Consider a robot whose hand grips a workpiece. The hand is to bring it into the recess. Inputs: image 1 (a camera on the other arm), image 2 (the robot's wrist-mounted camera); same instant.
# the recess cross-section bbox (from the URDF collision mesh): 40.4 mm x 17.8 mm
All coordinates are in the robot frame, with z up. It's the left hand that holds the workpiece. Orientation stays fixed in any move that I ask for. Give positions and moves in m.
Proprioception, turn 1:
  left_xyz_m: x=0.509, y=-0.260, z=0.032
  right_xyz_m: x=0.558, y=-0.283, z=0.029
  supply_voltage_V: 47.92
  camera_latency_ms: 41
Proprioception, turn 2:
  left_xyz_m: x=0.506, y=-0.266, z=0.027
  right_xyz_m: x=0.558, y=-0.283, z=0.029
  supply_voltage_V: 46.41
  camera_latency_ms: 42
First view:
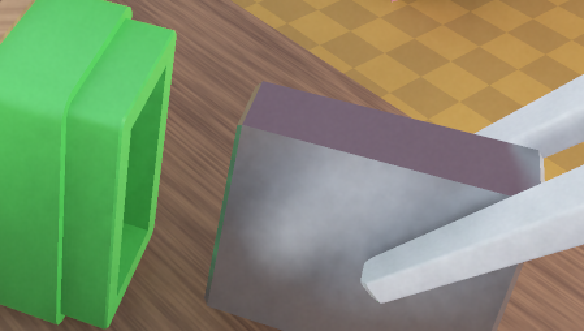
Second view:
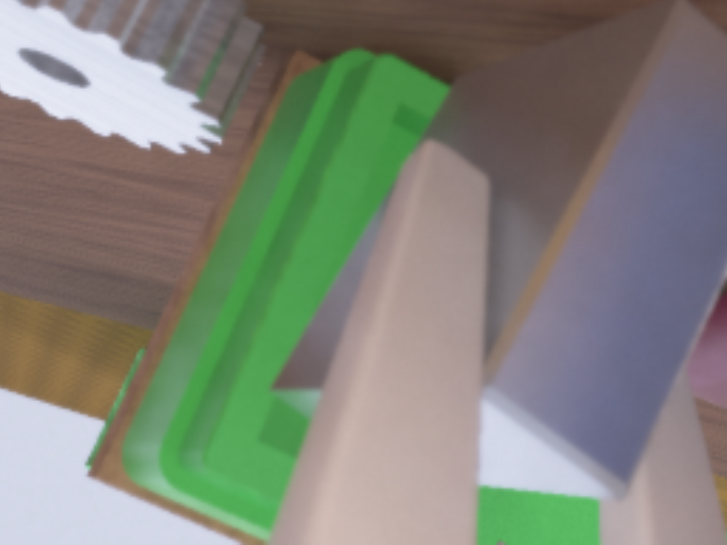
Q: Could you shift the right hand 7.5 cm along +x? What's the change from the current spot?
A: x=0.075, y=0.000, z=0.000

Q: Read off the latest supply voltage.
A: 46.41 V
